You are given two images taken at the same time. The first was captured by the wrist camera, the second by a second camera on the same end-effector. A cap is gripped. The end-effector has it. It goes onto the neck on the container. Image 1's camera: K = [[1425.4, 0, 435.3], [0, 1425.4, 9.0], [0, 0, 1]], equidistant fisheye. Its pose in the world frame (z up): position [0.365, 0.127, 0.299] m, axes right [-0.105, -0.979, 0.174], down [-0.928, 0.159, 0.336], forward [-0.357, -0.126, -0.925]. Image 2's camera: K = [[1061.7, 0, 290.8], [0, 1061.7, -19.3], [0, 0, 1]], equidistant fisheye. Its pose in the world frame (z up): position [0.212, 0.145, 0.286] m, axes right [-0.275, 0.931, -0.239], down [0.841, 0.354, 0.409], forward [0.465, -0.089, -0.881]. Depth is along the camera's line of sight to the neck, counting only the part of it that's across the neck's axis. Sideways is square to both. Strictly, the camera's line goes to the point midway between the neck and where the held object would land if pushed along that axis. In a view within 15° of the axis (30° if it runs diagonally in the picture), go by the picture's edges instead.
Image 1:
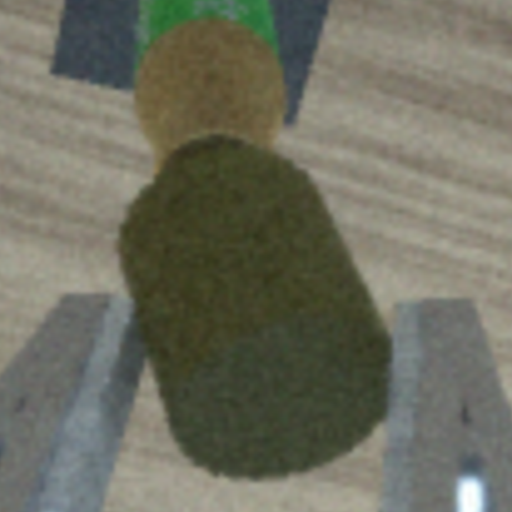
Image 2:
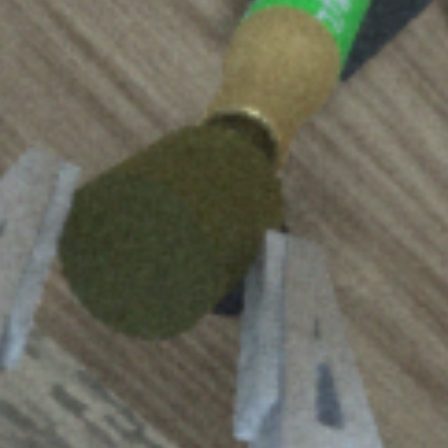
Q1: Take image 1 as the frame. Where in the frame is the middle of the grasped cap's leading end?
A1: [221, 232]
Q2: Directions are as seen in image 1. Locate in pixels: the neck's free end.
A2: [217, 190]
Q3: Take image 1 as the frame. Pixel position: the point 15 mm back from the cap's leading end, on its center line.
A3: [264, 342]
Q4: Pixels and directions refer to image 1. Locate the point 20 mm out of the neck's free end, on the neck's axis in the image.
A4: [225, 292]
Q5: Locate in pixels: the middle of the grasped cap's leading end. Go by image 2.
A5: [211, 198]
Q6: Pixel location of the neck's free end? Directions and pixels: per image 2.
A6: [238, 147]
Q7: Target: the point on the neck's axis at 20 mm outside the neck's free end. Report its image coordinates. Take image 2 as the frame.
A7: [192, 235]
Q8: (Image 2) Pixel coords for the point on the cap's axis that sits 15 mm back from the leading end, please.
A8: [161, 237]
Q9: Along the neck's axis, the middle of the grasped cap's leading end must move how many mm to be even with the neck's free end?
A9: 10.8 mm
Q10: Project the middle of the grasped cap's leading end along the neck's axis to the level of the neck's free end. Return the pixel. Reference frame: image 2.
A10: [235, 153]
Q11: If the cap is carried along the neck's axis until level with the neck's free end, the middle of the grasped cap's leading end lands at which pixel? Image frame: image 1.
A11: [217, 181]
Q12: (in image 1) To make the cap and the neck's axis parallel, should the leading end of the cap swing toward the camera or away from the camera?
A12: away
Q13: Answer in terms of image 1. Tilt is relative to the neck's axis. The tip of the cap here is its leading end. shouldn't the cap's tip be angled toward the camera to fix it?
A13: no
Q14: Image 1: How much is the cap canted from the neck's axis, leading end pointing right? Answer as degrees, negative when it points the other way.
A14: -11.2
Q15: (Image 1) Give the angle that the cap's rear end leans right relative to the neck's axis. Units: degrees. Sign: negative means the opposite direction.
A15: 11.2
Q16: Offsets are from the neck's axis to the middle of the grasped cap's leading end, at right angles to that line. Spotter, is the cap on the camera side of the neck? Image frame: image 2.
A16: No
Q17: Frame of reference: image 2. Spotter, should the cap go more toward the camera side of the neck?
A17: Yes
